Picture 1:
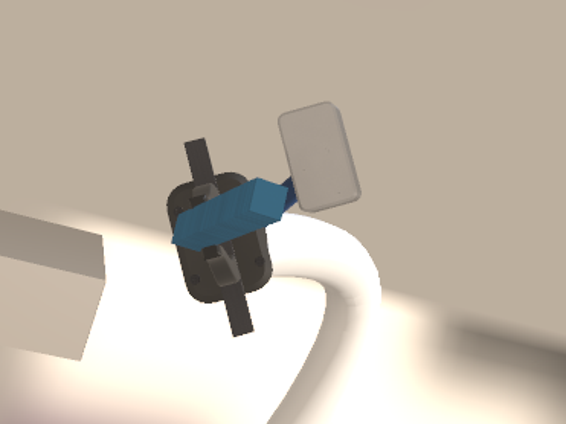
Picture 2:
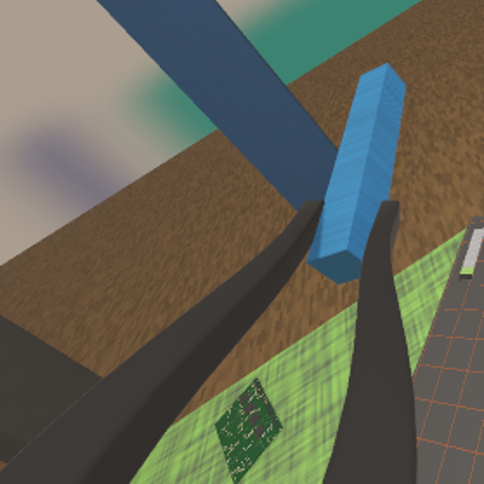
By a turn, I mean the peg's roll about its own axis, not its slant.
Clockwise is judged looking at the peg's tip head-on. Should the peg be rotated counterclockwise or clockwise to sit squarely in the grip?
Counterclockwise

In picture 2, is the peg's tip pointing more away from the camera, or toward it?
Away

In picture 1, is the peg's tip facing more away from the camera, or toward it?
Toward

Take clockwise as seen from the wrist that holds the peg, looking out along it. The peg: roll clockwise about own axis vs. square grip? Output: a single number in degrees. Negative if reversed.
-29
